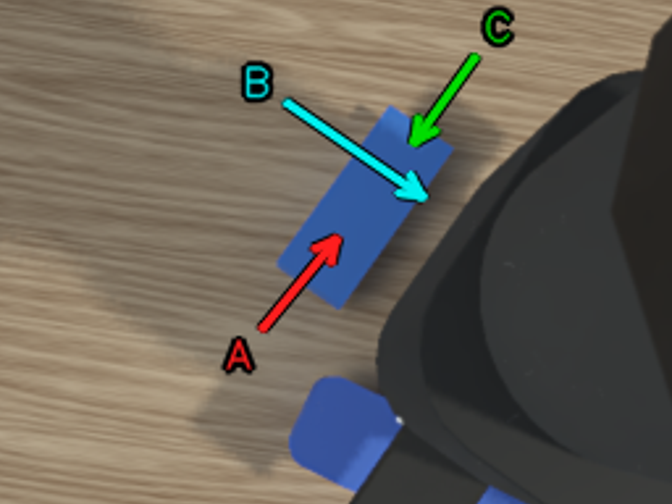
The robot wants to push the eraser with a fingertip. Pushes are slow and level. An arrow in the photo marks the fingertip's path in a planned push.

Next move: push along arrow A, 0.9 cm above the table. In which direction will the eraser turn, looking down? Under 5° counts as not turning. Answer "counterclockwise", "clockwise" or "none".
none
